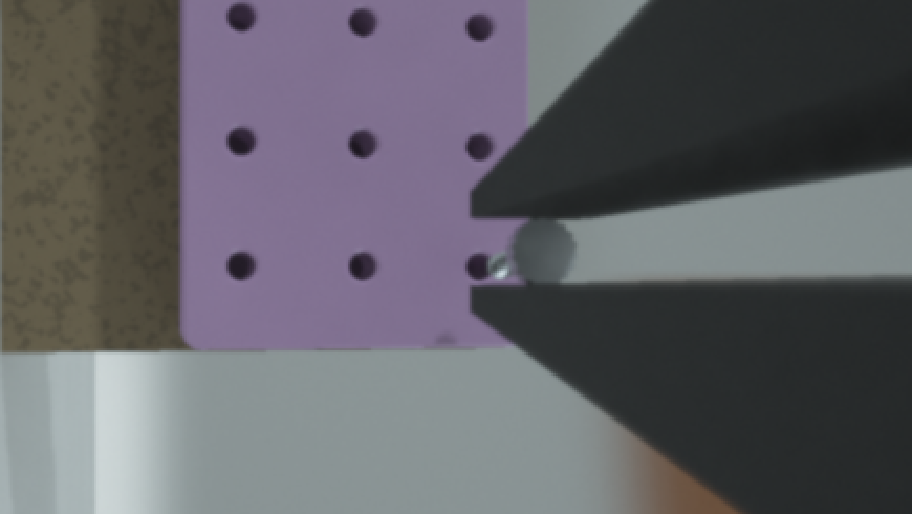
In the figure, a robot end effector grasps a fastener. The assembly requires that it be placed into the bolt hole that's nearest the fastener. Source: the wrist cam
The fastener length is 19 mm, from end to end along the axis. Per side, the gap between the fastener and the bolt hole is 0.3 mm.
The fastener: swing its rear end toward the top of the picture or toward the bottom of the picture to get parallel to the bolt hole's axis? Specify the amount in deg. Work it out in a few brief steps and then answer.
Leading end at [499, 266]
10 mm back along its center line: [521, 259]
If it were straight, that would be at [522, 264]
The difference has a component of 5.7 px toward the top of the picture
At about 6.88 px/mm, that's 5.7 / 6.88 = 0.8 mm
Its rear end leans asin(0.8 / 10) = 5° that way, so its leading end points toward the bottom of the picture
=> 5 degrees down
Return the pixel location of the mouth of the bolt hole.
[480, 266]
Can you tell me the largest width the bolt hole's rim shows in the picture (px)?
28
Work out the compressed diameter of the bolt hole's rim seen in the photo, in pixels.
27
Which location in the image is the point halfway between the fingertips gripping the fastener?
[526, 252]
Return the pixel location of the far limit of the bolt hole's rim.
[493, 266]
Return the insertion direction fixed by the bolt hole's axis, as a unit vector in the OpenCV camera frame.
[-0.17, 0.00, 0.99]
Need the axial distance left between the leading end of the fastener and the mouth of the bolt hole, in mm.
7.3
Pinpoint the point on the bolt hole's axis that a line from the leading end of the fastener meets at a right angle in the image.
[494, 266]
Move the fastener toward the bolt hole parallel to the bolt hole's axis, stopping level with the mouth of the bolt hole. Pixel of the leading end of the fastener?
[484, 267]
